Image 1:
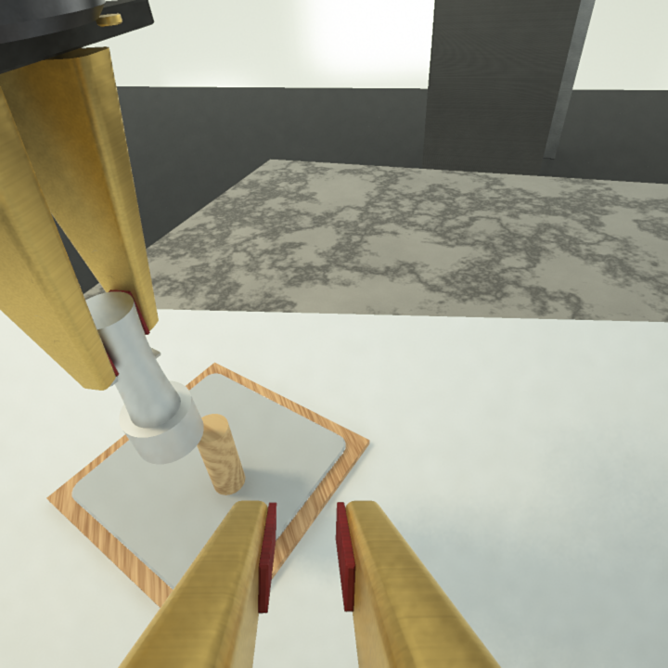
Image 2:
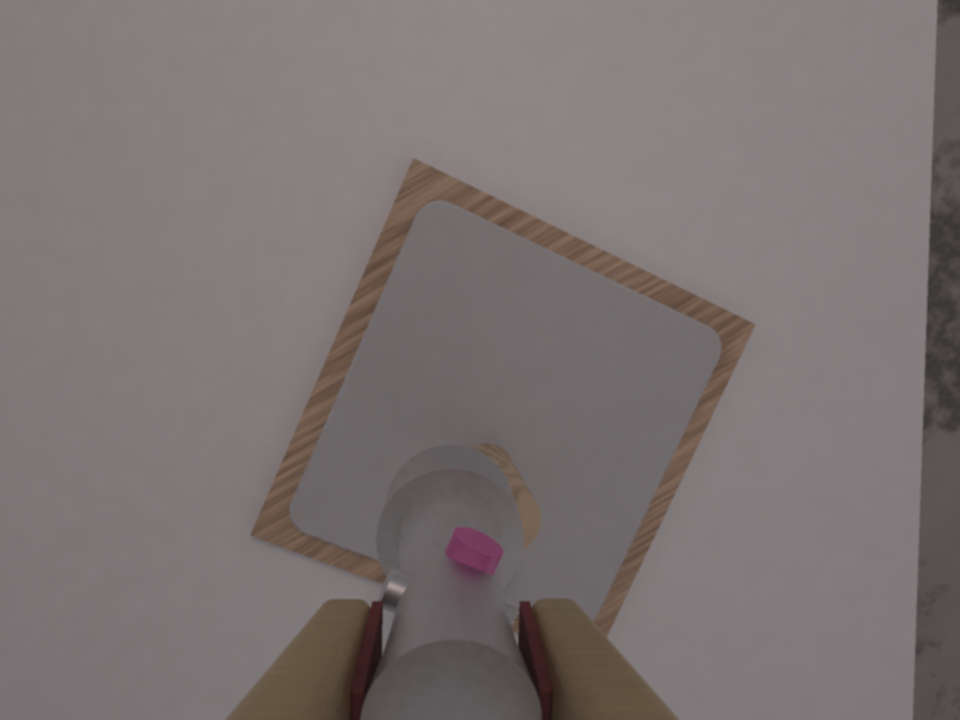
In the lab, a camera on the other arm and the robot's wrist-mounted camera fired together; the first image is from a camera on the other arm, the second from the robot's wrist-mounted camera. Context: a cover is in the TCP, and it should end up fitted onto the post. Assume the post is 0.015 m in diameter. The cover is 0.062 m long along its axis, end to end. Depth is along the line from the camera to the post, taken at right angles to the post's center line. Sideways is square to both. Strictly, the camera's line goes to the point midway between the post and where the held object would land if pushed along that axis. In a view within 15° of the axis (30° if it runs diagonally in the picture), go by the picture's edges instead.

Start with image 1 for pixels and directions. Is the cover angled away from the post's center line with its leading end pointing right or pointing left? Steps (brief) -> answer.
Leading end at (170, 435)
50 mm back along its center line: (118, 339)
If it were straight, that would be at (124, 333)
The difference has a component of 7.6 px left
At about 3.58 px/mm, that's 7.6 / 3.58 = 2.1 mm
Its rear end leans asin(2.1 / 50) = 2° that way, so its leading end points right
Final answer: right

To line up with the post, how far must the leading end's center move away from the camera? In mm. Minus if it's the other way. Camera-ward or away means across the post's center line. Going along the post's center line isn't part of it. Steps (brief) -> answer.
Image 1: leading end at (170, 435), post at (210, 427)
Image 2: leading end at (450, 506), post at (508, 520)
Let g be the gap along the axis, d the offset away from image 1's camera, and s the offset to the right in image 1
s ≈ -14.6 mm
In image 1 it looks 2.9 mm out along the axis: 0.67 g + 0.74 d + 0.04 s = 2.9
In image 2 it looks -9.5 mm across the axis (right is positive): 0.95 d + 0.32 s = -9.5
Solving: g = 10.8 mm, d = -5.1 mm
Final answer: 5.1

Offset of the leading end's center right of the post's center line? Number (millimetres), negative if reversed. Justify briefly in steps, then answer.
Leading end at (170, 435), post at (210, 427)
Gap along the axis ≈ 10.9 mm
Pushed straight on, it lands at (178, 452)
Its miss has a component of 38.4 px left
Scale that way ≈ 2.64 px/mm
Offset = 38.4 / 2.64 = 14.5 mm
Final answer: -14.5

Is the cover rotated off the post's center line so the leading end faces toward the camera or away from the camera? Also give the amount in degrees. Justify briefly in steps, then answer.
Leading end at (170, 435)
50 mm back along its center line: (118, 339)
If it were straight, that would be at (124, 333)
The difference has a component of 3.4 px toward the camera
At about 1.81 px/mm, that's 3.4 / 1.81 = 1.9 mm
Its rear end leans asin(1.9 / 50) = 2° that way, so its leading end points away from the camera
Final answer: 2° away
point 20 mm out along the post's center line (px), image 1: (198, 394)
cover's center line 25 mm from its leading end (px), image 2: (450, 561)
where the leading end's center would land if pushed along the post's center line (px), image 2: (447, 488)
